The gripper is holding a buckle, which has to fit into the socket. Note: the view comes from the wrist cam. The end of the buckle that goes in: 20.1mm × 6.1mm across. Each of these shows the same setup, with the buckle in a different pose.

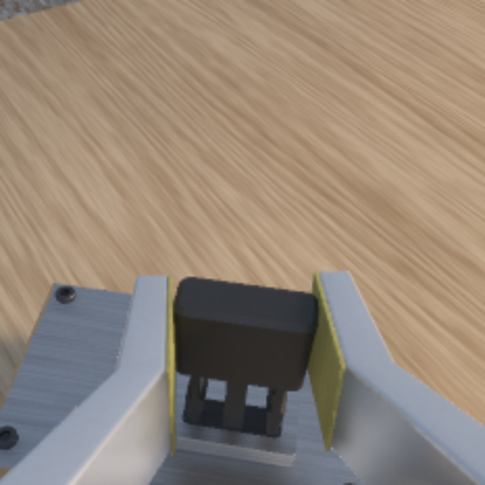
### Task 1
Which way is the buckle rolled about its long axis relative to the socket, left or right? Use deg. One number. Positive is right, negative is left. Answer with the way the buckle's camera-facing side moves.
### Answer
0
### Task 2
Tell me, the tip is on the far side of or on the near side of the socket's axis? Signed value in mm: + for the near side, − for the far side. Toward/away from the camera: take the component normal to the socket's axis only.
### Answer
0.0
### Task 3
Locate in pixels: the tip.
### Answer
(234, 416)
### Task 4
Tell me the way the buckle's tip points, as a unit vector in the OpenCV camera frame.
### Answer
[-0.01, 0.65, 0.76]

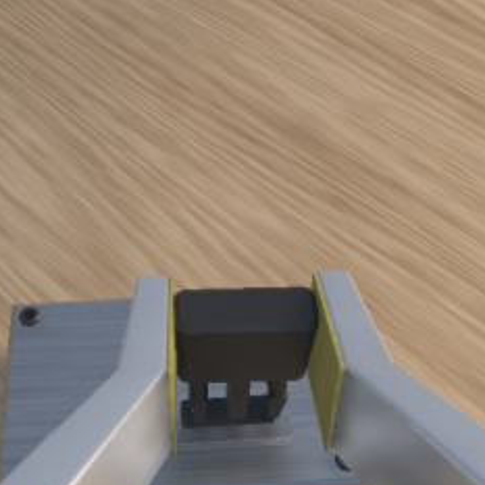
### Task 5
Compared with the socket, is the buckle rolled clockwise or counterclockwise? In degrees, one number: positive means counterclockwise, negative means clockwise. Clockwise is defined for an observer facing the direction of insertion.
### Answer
-2
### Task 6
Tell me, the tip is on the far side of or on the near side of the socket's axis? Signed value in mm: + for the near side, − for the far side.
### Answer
+0.9
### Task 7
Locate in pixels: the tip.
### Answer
(235, 406)
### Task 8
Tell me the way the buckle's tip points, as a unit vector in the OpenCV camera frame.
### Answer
[0.01, 0.57, 0.82]

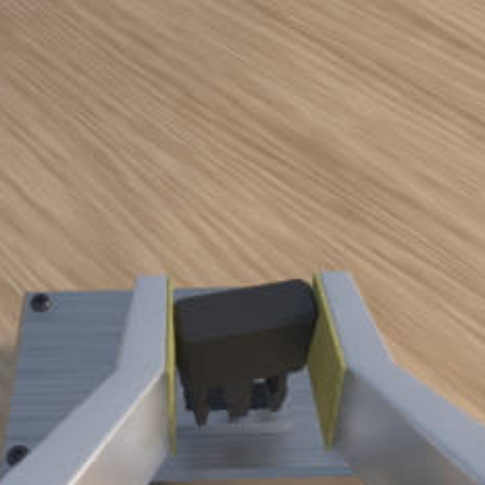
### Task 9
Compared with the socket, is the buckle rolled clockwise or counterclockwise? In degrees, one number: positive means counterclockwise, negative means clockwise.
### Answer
+10
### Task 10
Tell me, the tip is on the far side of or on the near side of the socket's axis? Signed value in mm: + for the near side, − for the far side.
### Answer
+4.7
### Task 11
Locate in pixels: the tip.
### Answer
(235, 406)
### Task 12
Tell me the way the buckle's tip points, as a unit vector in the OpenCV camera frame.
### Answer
[0.01, 0.57, 0.82]

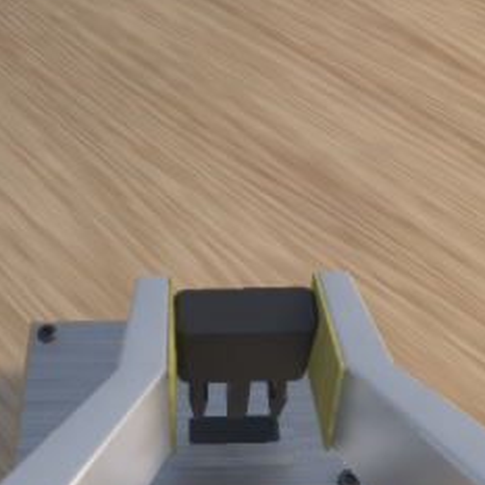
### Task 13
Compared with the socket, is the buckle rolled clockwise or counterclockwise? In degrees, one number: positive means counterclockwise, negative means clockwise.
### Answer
0
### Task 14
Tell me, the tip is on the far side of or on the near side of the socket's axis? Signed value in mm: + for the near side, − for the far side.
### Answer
0.0
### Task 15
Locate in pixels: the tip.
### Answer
(235, 406)
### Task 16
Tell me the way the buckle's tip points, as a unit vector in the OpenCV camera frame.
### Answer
[0.01, 0.57, 0.82]
